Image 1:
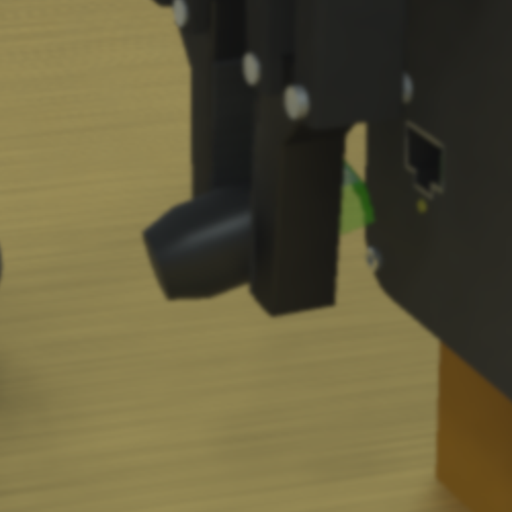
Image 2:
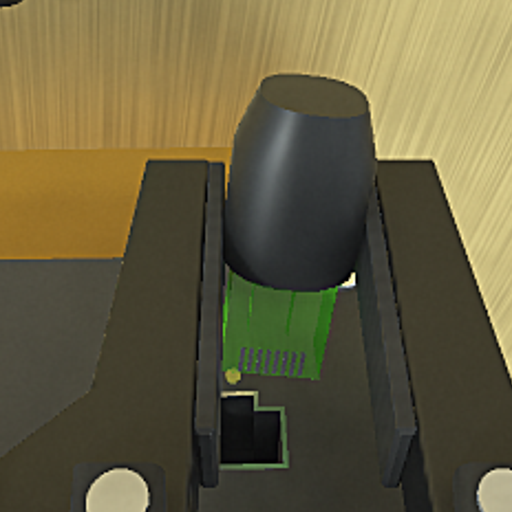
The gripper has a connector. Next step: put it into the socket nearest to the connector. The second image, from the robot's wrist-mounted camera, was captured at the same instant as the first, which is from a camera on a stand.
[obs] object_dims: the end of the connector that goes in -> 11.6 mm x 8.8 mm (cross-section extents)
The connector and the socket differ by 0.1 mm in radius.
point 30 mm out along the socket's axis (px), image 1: (250, 184)
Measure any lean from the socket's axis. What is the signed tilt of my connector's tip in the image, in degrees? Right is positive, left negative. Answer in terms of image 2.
-7°
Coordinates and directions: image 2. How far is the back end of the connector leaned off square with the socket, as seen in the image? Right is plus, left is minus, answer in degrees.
7°
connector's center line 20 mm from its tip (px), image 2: (292, 216)
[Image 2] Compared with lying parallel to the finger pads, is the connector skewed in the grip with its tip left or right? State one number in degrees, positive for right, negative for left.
-7
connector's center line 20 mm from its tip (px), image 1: (241, 232)
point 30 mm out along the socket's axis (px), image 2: (229, 288)
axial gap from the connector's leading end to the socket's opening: 9.3 mm
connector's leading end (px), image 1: (359, 187)
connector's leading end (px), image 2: (267, 357)
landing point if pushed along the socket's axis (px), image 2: (266, 397)
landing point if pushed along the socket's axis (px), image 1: (411, 179)
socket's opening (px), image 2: (233, 437)
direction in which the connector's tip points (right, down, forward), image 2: [-0.13, 0.89, 0.44]
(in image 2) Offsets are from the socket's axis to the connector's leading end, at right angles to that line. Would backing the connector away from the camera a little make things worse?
Yes
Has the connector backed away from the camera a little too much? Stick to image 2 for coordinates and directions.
Yes
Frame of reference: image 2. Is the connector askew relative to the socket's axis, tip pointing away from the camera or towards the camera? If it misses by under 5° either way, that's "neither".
towards
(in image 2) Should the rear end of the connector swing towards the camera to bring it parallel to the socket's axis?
yes
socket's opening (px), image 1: (424, 156)
